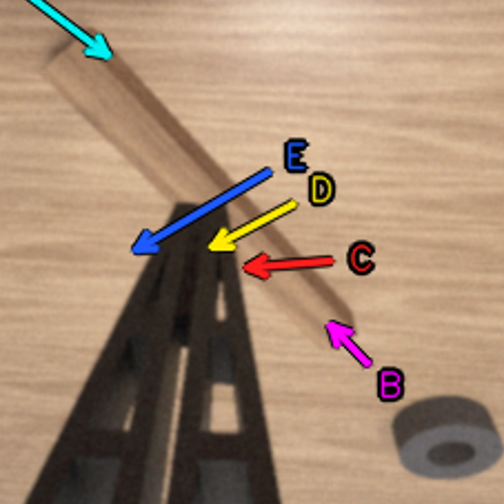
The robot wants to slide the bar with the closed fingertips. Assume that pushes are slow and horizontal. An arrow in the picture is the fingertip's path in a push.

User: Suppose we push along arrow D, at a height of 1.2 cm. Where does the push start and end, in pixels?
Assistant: From [293, 204] to [212, 247]

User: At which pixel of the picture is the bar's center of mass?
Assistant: [224, 213]

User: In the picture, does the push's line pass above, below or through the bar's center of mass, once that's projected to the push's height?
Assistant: Below it

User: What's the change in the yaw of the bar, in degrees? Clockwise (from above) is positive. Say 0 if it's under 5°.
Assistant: 19
